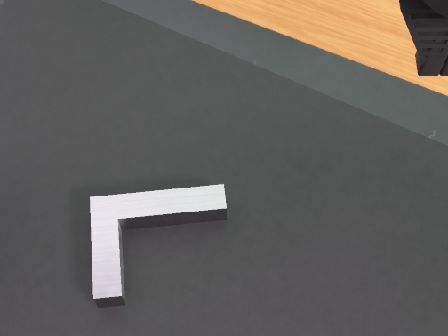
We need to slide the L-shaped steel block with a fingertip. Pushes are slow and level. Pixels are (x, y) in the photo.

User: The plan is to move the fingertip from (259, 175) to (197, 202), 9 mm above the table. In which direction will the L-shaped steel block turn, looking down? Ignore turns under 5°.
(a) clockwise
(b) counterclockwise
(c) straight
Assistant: c
